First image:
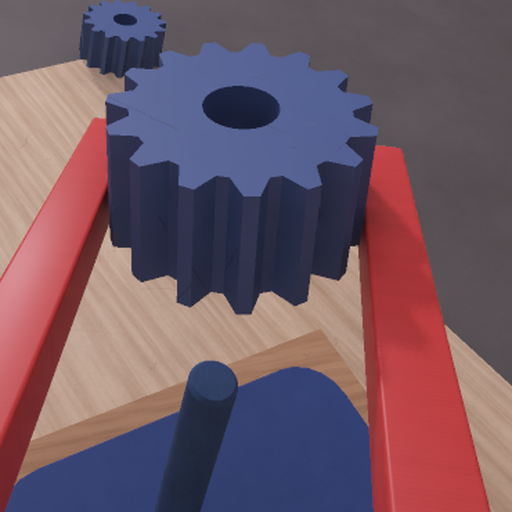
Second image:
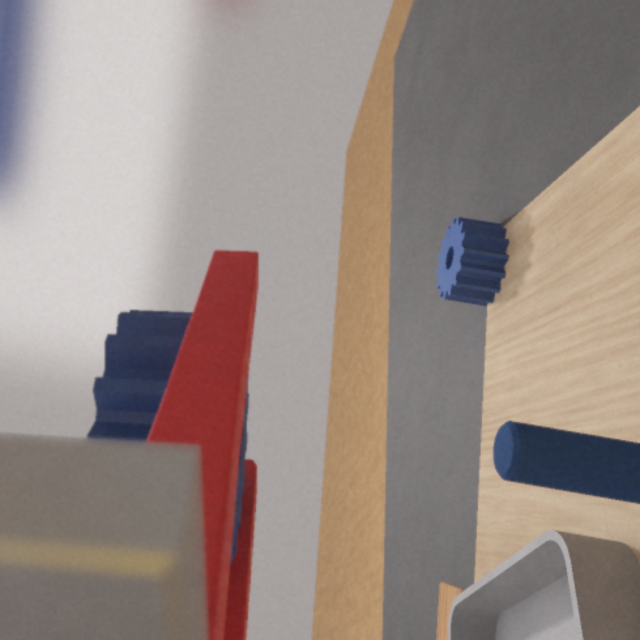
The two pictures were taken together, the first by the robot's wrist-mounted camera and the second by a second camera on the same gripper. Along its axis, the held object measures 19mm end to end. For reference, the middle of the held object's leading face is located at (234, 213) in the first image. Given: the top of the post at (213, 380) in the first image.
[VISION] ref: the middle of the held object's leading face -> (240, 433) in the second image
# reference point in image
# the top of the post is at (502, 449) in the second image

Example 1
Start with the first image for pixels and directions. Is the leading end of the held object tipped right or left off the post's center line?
right
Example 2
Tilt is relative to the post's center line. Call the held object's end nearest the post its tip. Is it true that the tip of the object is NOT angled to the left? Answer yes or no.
yes
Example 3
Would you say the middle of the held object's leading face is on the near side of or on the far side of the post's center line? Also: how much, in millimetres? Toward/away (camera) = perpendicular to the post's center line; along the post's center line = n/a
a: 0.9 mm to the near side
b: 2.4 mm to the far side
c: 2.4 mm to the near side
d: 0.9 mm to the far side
c
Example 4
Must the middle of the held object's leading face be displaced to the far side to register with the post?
yes
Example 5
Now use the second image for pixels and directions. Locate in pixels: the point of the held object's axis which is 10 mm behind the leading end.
(177, 429)
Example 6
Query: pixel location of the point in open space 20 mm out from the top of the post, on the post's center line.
(374, 427)
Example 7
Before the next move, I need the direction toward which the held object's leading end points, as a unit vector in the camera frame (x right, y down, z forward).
[0.99, 0.03, -0.11]
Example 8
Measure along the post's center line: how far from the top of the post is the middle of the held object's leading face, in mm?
40.4 mm
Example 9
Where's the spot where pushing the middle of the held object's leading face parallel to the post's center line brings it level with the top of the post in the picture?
(497, 478)
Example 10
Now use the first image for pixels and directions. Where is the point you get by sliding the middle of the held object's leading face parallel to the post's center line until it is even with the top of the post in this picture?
(189, 385)
